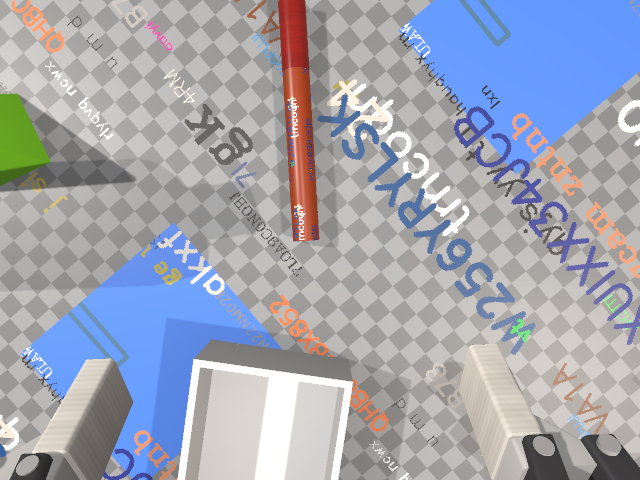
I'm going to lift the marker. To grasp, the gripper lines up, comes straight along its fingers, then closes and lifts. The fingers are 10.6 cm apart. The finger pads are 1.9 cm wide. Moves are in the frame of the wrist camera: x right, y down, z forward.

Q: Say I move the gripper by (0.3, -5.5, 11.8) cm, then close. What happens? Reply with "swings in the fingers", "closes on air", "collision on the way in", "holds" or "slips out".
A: holds

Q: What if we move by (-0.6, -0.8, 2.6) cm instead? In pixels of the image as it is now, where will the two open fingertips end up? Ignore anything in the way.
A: (142, 337) and (423, 326)

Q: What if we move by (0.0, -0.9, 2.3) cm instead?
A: (154, 335) and (441, 324)
